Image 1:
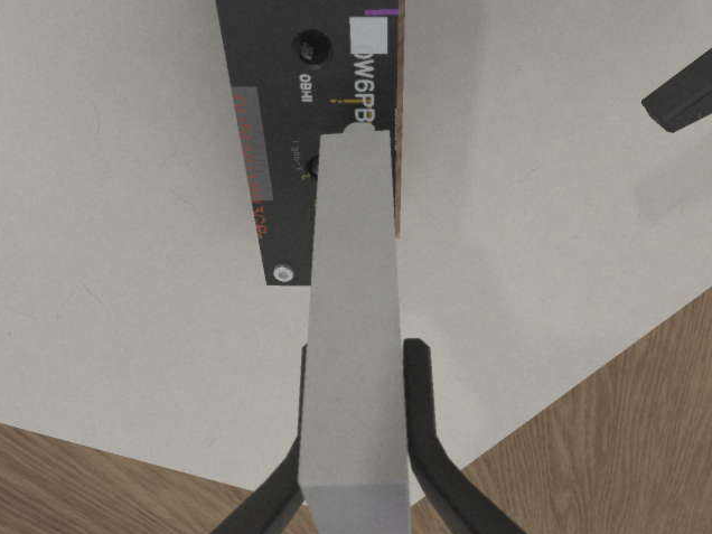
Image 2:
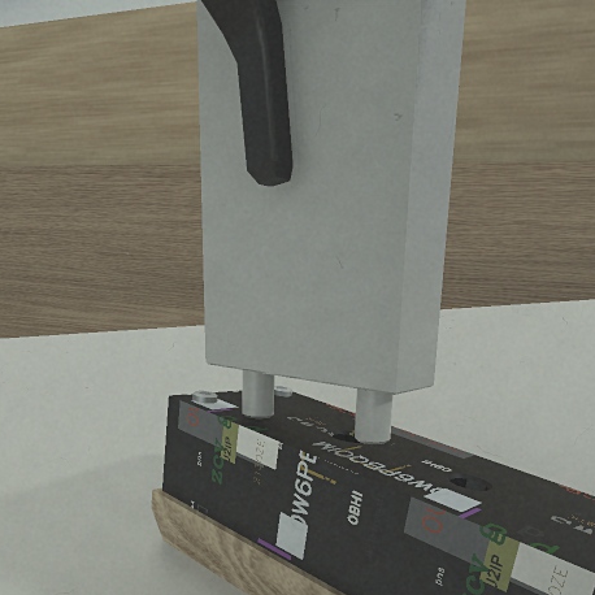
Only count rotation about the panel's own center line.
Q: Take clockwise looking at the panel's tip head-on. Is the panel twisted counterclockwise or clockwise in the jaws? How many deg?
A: 5° clockwise
